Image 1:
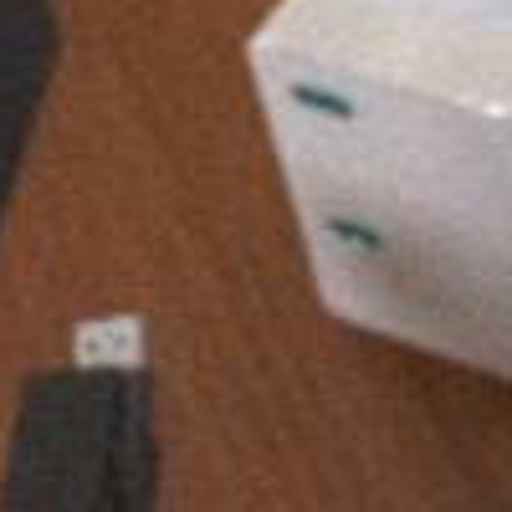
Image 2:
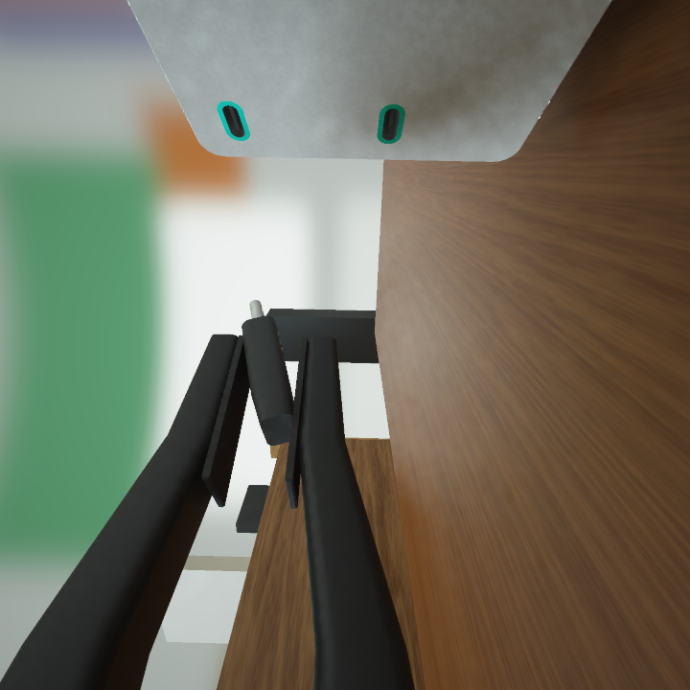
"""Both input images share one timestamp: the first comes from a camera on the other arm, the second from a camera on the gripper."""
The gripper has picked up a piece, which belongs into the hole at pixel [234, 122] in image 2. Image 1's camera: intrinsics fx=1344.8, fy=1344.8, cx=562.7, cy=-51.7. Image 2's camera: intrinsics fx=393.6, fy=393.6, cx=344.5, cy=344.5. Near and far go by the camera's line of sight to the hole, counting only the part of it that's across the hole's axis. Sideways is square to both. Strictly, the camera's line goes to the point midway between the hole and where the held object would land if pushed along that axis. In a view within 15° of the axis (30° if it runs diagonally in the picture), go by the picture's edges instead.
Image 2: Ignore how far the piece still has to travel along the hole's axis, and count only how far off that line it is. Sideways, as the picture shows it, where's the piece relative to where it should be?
Too far right
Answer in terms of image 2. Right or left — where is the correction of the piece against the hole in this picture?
Left
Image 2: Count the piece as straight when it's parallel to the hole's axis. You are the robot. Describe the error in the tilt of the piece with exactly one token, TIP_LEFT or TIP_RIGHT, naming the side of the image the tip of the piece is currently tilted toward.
TIP_LEFT
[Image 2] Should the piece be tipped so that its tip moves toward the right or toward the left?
Its tip should move toward the right.
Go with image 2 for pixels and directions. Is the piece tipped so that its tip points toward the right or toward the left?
Its tip points toward the left.
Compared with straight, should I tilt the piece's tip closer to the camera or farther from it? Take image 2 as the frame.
Closer to the camera.
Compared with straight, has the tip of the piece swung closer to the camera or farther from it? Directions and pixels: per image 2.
farther
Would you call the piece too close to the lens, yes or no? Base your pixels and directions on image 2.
No
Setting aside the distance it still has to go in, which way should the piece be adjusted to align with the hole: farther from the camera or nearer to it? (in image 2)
Nearer
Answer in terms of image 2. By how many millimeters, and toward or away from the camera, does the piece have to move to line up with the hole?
8.8 mm toward the camera.
